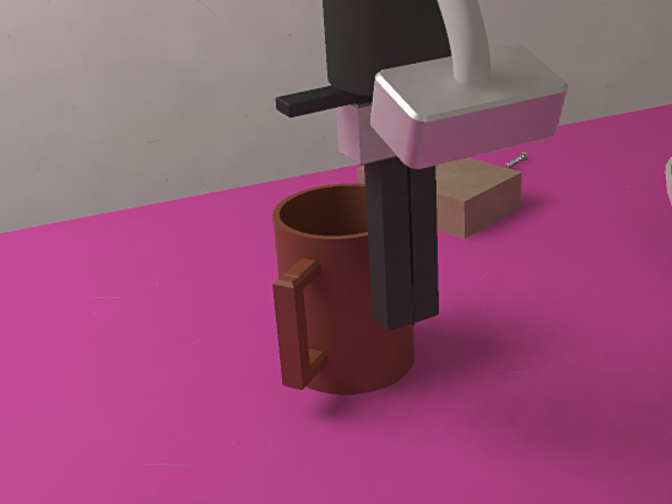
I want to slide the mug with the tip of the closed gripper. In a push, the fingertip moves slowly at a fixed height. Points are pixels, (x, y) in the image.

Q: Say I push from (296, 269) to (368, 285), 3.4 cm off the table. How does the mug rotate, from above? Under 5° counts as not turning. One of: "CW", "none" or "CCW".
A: CW
